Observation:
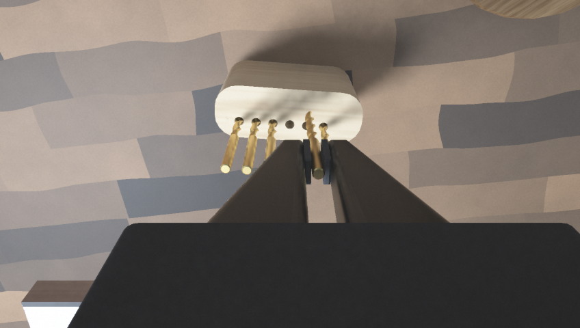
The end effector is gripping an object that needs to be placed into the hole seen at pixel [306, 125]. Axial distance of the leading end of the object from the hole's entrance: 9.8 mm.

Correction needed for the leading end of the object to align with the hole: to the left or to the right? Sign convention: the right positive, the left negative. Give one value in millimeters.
-1.4
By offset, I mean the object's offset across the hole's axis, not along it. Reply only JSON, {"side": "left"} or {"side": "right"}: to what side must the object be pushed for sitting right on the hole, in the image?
{"side": "left"}
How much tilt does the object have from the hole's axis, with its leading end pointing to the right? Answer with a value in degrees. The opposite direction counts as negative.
-0.8
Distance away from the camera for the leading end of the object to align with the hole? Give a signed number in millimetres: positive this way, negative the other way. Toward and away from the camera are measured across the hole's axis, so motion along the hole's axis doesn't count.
8.5
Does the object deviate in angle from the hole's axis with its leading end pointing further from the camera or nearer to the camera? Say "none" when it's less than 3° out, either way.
further
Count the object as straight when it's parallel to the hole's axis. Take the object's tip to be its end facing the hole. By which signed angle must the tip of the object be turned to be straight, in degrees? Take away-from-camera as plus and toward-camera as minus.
-4.4°
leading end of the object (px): (308,115)
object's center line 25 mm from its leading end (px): (312,134)
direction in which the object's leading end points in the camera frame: [-0.01, -0.37, 0.93]
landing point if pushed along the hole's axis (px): (308,106)
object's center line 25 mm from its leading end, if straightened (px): (311,139)
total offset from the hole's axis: 8.6 mm
